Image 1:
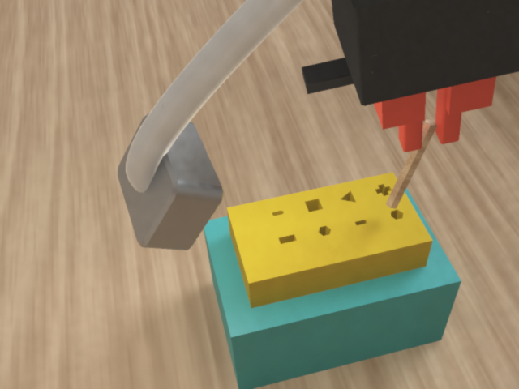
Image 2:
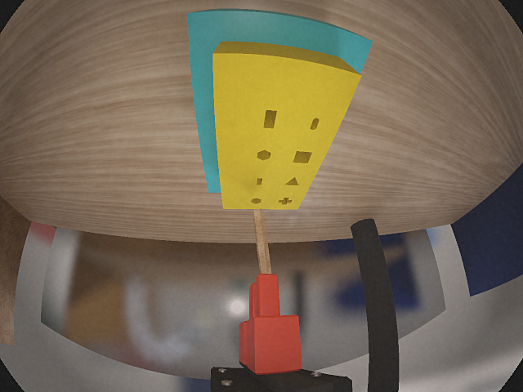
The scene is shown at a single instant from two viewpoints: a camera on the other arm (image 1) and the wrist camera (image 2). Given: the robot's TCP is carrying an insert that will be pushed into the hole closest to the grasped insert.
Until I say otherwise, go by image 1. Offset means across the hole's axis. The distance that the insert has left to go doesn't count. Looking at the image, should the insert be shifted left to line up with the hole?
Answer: No
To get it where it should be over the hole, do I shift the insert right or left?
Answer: right
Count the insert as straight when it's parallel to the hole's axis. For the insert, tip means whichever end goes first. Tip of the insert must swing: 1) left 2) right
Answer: 2
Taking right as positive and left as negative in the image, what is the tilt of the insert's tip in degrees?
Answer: -13.6°
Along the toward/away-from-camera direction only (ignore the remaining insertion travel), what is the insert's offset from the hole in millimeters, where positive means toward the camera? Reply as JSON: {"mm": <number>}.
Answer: {"mm": 2}
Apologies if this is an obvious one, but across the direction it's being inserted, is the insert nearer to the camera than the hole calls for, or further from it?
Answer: nearer
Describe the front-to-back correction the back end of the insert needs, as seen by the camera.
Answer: Leaning toward the camera
